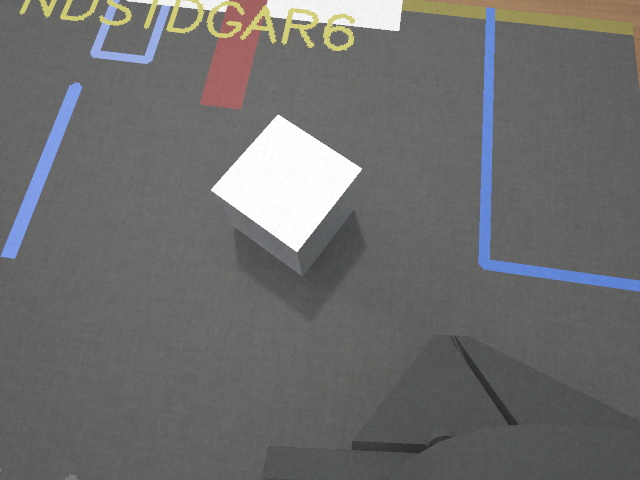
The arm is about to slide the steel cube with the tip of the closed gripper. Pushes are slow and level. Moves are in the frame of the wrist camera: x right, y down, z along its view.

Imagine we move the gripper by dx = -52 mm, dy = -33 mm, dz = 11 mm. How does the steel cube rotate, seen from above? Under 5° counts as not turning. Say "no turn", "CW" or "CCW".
CW
